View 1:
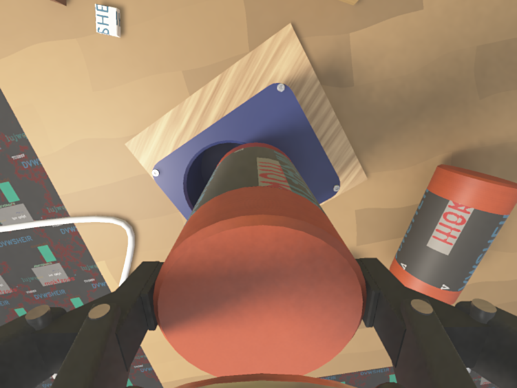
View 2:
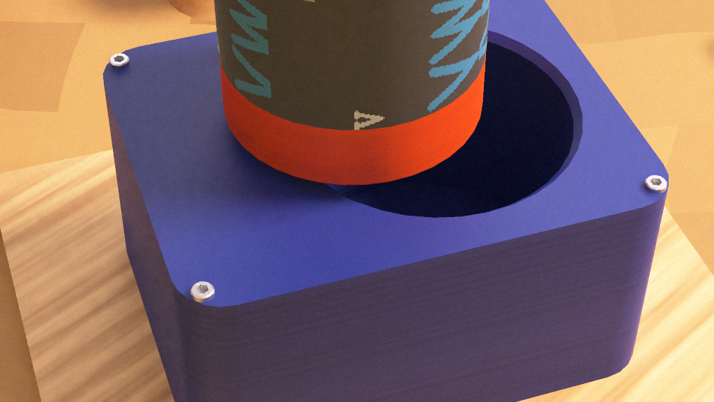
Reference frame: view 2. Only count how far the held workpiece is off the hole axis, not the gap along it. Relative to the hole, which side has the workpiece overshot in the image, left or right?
Left
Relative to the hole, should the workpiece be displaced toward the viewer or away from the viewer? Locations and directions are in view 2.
Away from the viewer
